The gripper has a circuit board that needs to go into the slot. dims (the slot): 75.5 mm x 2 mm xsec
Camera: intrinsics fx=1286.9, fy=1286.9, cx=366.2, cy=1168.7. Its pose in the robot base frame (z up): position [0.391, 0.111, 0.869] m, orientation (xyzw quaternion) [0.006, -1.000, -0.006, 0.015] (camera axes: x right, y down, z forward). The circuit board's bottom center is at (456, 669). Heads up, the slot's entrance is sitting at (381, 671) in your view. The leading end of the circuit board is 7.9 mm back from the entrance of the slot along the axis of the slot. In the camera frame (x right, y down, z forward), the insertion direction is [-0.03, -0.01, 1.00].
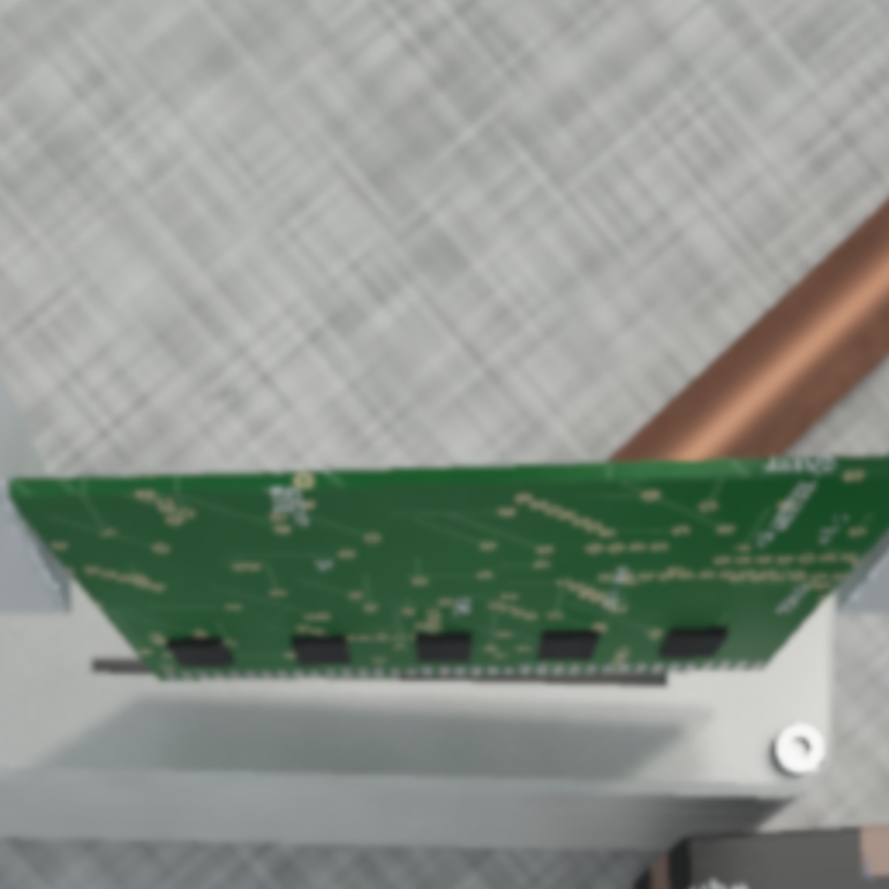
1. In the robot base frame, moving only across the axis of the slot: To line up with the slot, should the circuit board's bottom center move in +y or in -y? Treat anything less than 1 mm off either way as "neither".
-y
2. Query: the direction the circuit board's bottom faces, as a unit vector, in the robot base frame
[-0.09, -0.10, -0.99]
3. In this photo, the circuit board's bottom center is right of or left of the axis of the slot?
Right
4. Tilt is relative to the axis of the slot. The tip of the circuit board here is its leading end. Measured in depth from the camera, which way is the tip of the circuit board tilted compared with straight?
Away from the camera
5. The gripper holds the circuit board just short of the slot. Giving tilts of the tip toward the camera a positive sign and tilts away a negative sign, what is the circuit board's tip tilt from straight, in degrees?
-7°
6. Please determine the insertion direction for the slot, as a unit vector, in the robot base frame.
[0.00, 0.00, -1.00]
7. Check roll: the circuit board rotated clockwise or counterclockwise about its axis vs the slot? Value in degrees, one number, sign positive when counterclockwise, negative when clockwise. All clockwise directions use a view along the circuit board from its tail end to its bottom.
1
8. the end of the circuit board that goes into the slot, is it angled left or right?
right
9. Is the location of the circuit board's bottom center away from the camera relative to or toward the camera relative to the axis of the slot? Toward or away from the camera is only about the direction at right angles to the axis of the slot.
Toward
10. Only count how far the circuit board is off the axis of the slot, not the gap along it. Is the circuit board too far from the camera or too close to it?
Too close to the camera, by 0.9 mm.
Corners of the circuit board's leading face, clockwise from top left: (171, 668), (749, 657), (749, 671), (171, 681)
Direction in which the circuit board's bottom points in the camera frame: [0.06, -0.11, 0.99]
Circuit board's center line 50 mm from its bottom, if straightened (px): (515, 451)
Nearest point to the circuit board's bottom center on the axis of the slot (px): (384, 648)
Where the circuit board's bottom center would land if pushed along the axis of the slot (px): (450, 692)
